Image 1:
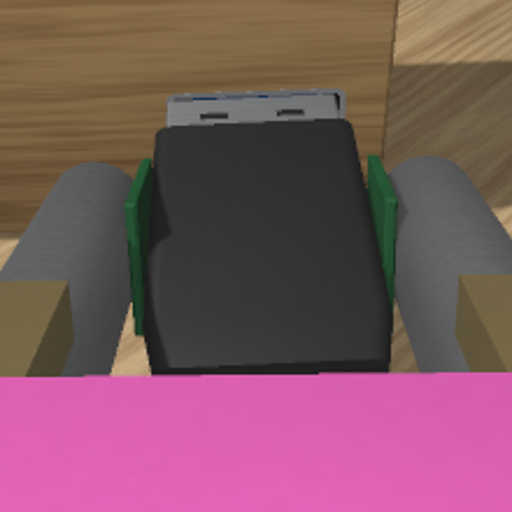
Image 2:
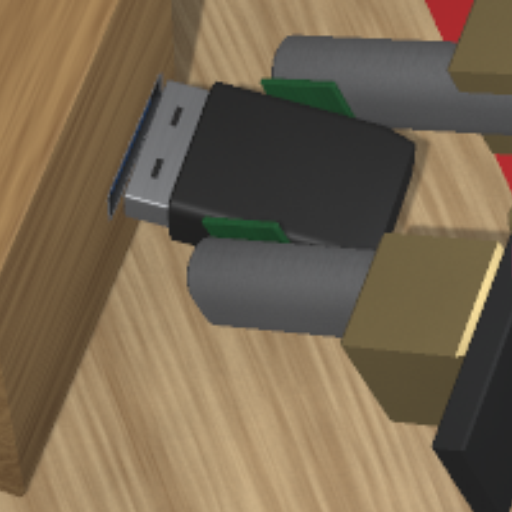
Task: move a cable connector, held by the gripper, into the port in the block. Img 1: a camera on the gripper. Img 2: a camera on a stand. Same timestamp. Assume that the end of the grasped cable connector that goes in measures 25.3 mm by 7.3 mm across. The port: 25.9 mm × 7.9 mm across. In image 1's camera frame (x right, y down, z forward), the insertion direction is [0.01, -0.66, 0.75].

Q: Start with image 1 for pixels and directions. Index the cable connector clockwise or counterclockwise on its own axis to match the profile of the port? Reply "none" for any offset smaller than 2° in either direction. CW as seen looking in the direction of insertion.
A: none
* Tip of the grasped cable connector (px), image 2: (146, 147)
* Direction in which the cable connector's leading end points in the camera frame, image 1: [-0.03, -0.66, 0.75]
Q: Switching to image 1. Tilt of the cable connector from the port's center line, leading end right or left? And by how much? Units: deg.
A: Left, 2.3°
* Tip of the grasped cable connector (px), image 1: (251, 115)
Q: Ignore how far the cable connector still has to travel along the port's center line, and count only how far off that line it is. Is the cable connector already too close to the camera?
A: Yes
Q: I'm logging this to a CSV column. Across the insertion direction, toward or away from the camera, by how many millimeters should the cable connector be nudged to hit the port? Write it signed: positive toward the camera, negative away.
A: -2.1
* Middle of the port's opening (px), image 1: (256, 115)
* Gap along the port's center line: 2.4 mm
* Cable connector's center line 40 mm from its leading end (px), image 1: (267, 342)
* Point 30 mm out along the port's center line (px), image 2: (293, 195)
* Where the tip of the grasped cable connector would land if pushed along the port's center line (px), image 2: (133, 143)
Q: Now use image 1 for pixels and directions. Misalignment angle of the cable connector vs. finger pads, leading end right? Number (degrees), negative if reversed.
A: -2.3
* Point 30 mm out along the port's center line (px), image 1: (259, 268)
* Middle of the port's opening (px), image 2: (135, 146)
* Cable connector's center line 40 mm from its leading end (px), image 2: (361, 205)
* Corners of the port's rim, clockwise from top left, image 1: (171, 98), (339, 92), (338, 130), (177, 136)
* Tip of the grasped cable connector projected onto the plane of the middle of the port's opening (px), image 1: (251, 104)
